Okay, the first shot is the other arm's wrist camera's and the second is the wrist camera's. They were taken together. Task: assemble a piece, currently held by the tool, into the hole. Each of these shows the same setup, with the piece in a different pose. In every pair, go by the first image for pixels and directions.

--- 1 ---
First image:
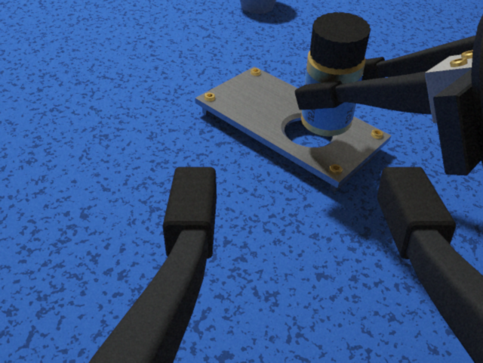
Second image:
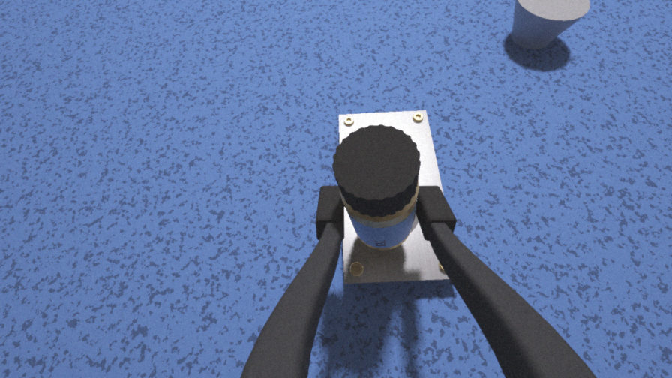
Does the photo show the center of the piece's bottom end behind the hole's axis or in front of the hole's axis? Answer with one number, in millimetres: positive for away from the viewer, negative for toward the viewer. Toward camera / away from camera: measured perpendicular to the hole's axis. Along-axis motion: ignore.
-9.8
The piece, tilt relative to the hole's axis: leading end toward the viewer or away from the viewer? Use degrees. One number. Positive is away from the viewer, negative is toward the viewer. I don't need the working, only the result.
6
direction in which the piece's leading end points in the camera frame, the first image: [0.02, 0.66, 0.75]
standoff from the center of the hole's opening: 13.1 mm

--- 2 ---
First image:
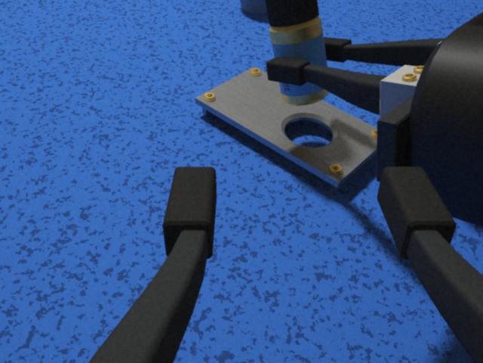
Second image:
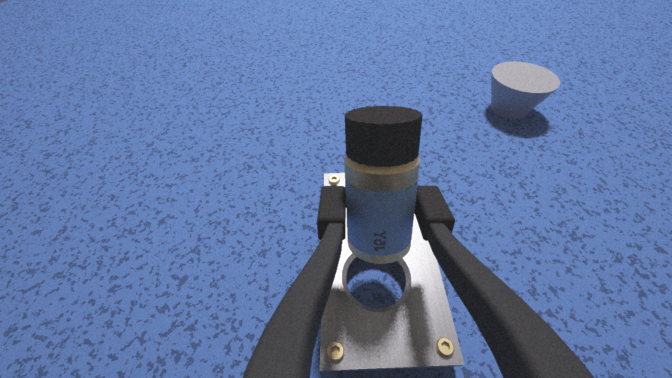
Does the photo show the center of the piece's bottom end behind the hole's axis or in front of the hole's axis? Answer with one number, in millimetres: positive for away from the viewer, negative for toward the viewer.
2.7
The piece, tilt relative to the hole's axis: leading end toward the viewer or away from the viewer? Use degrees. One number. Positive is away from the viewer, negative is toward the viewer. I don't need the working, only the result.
-10
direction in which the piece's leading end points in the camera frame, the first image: [0.22, 0.85, 0.48]
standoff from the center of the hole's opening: 16.4 mm

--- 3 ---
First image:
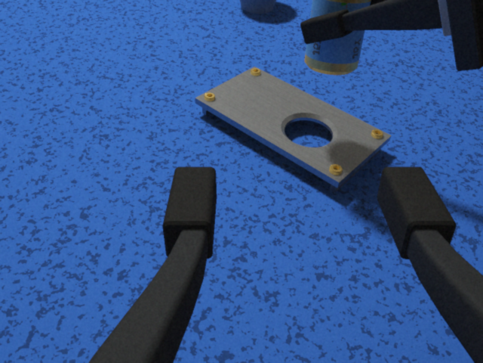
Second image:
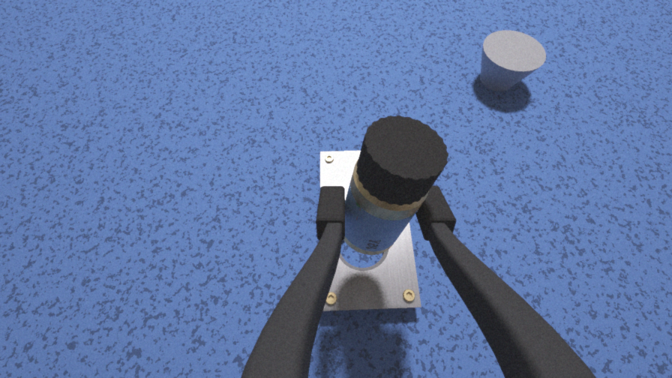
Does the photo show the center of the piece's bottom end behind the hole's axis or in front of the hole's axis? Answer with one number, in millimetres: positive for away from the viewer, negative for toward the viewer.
-2.1
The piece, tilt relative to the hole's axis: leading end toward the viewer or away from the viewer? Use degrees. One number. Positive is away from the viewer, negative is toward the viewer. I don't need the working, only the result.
-11
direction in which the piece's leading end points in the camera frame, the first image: [-0.06, 0.85, 0.53]
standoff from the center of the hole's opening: 36.9 mm

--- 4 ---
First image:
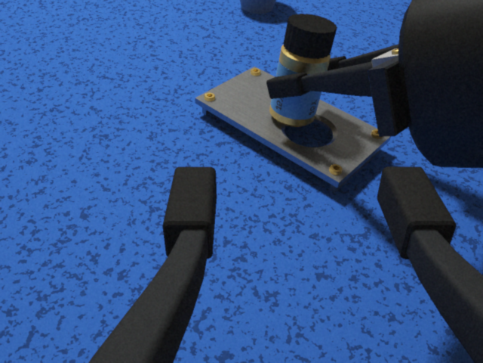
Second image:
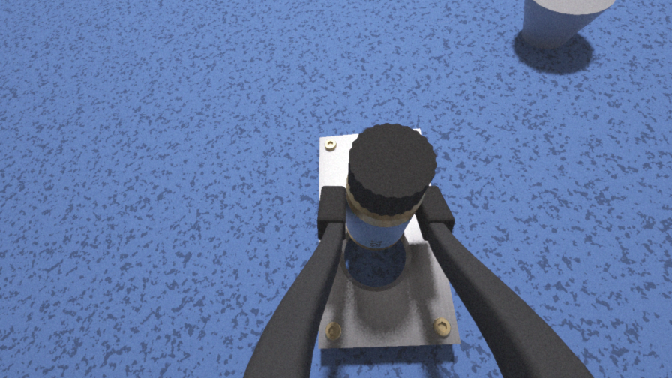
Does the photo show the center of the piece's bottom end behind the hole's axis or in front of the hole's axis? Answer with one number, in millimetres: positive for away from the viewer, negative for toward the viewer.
6.9
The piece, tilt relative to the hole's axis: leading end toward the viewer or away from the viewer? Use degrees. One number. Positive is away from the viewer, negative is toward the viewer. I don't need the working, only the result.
-5
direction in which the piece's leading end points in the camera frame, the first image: [-0.13, 0.77, 0.63]
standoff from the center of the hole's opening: 1.1 mm

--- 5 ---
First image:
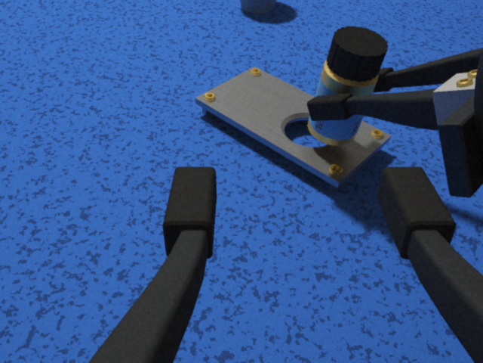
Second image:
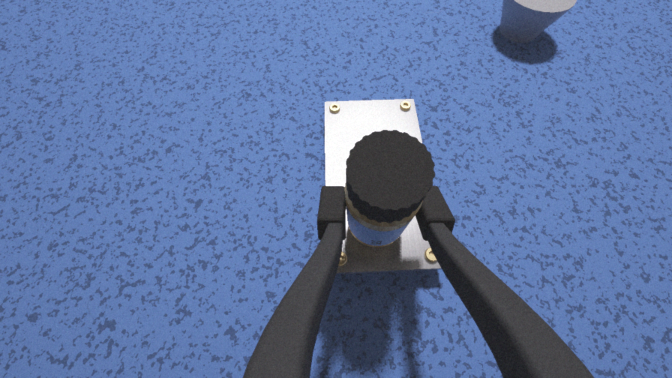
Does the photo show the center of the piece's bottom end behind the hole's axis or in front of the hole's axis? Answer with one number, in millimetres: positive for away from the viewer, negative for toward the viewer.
-7.1
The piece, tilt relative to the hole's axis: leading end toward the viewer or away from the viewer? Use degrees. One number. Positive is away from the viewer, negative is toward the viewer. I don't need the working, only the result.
4
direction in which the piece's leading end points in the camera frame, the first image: [-0.10, 0.67, 0.74]
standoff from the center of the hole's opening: 6.4 mm
